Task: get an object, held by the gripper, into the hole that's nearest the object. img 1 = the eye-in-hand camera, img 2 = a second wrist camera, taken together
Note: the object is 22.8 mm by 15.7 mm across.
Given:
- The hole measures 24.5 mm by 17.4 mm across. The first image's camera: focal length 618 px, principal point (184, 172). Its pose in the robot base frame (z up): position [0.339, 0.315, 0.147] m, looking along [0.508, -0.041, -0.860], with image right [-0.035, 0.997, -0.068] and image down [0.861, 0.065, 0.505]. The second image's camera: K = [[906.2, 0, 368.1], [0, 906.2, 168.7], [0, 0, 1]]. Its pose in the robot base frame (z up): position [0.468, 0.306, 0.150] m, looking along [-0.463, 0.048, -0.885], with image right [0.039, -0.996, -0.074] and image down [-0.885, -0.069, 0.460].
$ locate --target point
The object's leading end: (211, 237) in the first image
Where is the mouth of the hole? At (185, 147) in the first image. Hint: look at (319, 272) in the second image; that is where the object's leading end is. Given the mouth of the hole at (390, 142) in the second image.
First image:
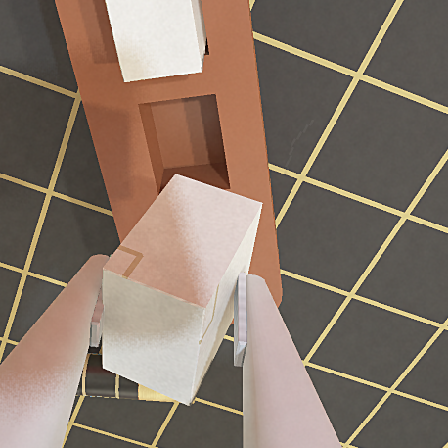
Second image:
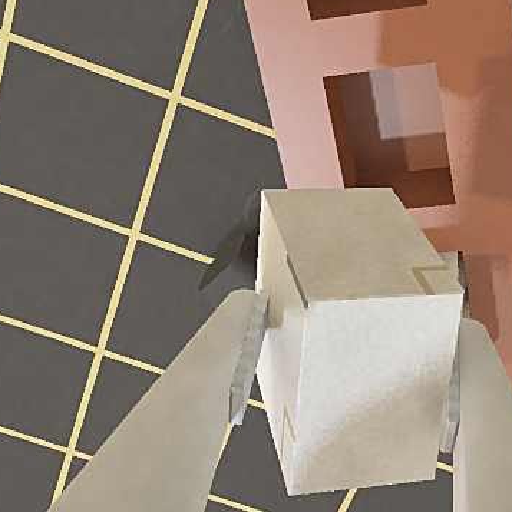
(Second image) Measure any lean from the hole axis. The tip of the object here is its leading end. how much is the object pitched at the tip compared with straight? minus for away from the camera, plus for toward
-7°
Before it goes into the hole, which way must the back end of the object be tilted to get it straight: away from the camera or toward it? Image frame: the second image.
The back end must be tilted 7° away from the camera.
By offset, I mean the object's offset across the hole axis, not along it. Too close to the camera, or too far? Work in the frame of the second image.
Too far.
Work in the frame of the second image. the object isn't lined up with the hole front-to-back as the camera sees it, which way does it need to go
forward, toward the camera
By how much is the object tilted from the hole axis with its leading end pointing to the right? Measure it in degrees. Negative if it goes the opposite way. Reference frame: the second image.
-19
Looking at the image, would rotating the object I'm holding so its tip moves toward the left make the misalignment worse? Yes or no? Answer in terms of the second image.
Yes
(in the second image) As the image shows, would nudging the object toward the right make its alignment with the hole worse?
No
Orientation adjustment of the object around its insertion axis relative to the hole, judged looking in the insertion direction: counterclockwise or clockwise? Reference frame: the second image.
counterclockwise
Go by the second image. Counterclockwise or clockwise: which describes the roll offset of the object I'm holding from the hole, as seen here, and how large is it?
Clockwise, 16°.
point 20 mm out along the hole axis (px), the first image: (179, 194)
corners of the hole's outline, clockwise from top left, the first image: (137, 103), (215, 93), (230, 189), (158, 196)
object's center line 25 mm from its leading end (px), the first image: (149, 339)
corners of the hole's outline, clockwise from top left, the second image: (322, 76), (435, 62), (455, 203), (349, 215)
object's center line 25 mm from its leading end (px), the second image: (374, 394)
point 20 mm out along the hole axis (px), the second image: (383, 205)
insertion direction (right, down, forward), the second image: [0.07, -0.46, 0.88]
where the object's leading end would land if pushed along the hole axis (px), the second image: (346, 146)
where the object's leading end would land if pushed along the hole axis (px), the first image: (216, 144)
